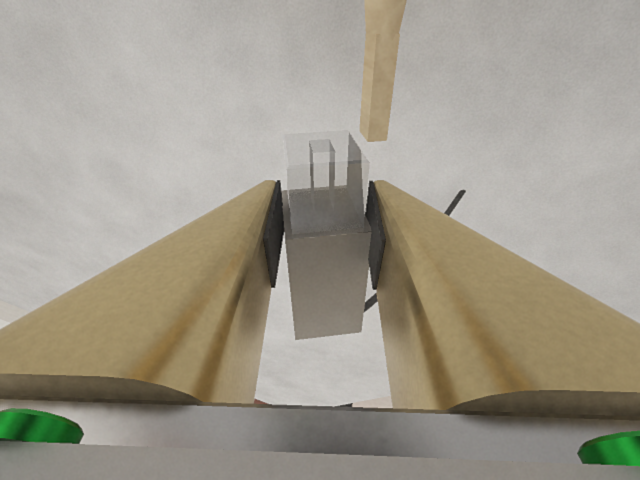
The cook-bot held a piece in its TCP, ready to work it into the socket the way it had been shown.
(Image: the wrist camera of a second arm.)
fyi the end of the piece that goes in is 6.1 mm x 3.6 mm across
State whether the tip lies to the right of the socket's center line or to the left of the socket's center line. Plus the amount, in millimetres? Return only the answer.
10 mm right
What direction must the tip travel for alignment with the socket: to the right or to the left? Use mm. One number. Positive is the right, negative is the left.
-10
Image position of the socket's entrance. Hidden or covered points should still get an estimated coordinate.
[321, 145]
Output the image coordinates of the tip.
[372, 136]
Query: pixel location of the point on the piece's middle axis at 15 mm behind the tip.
[381, 41]
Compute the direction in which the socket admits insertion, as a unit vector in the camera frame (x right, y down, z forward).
[0.03, 0.80, 0.60]
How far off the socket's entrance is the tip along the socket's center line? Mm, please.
2 mm
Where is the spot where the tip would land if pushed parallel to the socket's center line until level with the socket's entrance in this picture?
[371, 144]
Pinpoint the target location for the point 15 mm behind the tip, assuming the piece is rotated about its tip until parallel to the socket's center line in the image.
[381, 41]
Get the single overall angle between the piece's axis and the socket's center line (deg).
0
